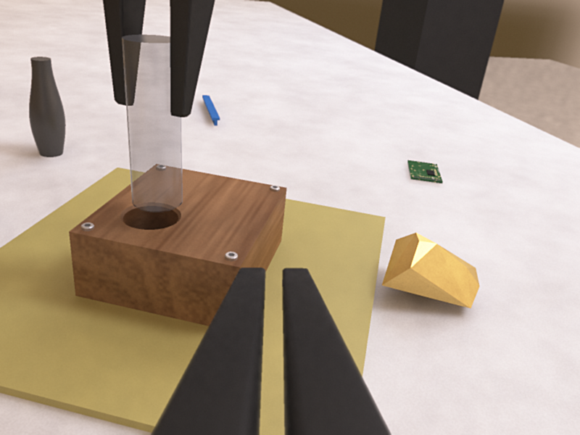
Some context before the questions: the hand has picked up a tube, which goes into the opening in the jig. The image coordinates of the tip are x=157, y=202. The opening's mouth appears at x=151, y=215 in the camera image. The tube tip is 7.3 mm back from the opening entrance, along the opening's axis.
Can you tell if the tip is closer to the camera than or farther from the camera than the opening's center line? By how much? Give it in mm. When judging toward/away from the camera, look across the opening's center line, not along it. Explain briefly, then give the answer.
Tip at x=157, y=202, opening at x=151, y=215
Gap along the axis ≈ 7.3 mm
Pushed straight in, it lands at x=158, y=217
Its miss has a component of 1.7 px closer to the camera
Scale that way ≈ 1.0 px/mm
Offset = 1.7 / 1.0 = 1.7 mm
Final answer: closer, 1.7 mm
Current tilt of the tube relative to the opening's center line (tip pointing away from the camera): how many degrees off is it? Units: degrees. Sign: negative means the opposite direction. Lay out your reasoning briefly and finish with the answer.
If it were straight, the tube would be seen about 64° from end-on
It's seen about 66° from end-on
Its top leans 66 - 64 = 2° farther from the camera, so its tip points closer to the camera
Final answer: -2
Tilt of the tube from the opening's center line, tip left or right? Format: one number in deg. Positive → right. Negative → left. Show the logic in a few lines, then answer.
Tip at x=157, y=202
50 mm back along its center line: x=153, y=93
If it were straight, that would be at x=155, y=94
The difference has a component of 2.4 px left
At about 2.48 px/mm, that's 2.4 / 2.48 = 1.0 mm
Its top leans asin(1.0 / 50) = 1° that way, so its tip points right
Final answer: +1
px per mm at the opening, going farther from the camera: 1.0
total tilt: 2°
